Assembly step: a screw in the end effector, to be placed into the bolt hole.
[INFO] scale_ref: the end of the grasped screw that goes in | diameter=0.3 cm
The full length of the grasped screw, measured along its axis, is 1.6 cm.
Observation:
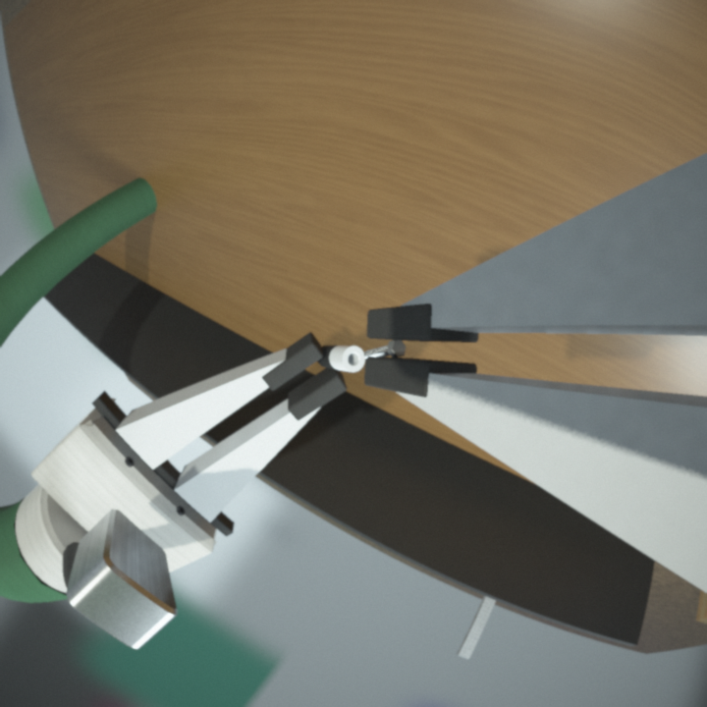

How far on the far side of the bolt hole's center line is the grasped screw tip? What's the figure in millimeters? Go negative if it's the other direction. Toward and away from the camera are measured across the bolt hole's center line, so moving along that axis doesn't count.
-9.3

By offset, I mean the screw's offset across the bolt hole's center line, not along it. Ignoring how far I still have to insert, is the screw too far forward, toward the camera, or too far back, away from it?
It's too far forward.

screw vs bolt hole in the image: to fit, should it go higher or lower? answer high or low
low

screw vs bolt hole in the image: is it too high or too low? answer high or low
high
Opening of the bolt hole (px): [353, 359]
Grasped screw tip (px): [367, 355]
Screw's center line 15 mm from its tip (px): [397, 348]
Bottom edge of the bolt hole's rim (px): [353, 365]
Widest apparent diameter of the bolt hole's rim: 12 px
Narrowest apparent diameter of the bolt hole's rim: 10 px
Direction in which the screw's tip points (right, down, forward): [-0.50, 0.13, 0.86]
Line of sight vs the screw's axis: 33°
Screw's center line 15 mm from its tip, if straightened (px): [397, 358]
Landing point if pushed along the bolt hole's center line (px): [331, 352]
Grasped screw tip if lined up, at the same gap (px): [392, 363]
